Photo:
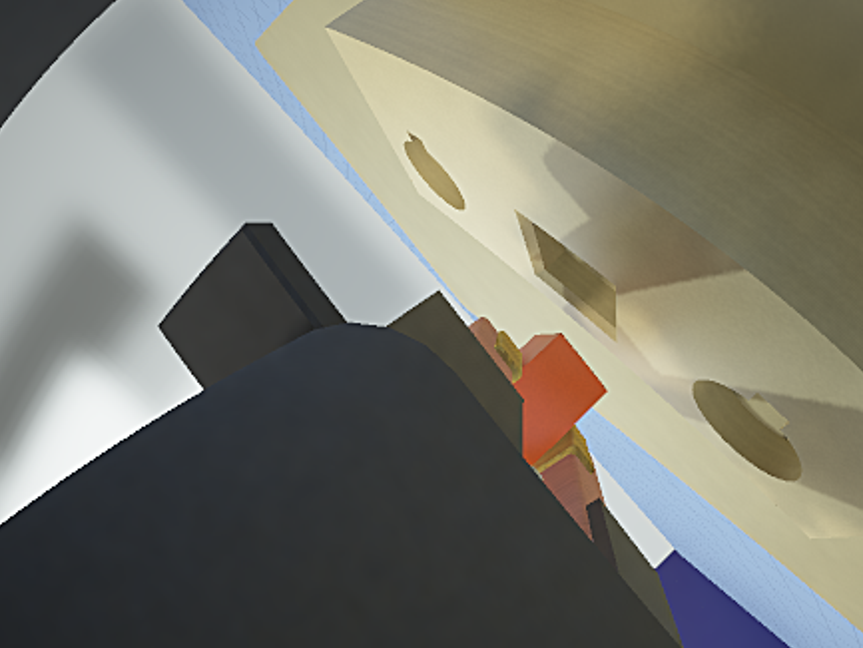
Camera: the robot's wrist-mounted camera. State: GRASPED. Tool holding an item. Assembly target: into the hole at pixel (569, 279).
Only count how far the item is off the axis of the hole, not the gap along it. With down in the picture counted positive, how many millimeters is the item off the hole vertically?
14.3 mm
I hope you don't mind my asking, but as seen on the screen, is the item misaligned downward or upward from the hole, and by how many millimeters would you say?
Downward, 14.3 mm
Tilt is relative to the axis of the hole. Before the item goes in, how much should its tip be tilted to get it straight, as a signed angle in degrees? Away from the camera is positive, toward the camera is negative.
-4°
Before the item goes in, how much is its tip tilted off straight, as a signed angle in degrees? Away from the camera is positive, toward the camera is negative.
+4°
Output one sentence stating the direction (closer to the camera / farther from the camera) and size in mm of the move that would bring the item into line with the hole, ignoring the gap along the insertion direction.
Move it 22.9 mm closer to the camera.
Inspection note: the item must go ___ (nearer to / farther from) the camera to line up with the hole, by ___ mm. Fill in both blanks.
Nearer to, 22.9 mm
